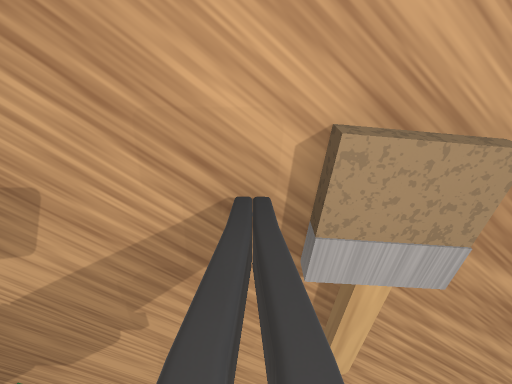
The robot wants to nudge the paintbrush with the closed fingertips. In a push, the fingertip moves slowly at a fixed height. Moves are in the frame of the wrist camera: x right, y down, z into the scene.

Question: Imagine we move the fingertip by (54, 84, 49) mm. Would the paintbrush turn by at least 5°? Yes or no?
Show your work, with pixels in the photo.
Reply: The push goes from (252, 218) to (339, 343).
In the photo, it goes mostly down.
The center of mass is at (377, 257).
The push's line passes left of the center of mass.
Pushing down, left of the center of mass, turns it counterclockwise.
Answer: Yes

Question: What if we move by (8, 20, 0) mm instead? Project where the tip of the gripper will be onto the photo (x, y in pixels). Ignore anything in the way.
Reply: (271, 263)
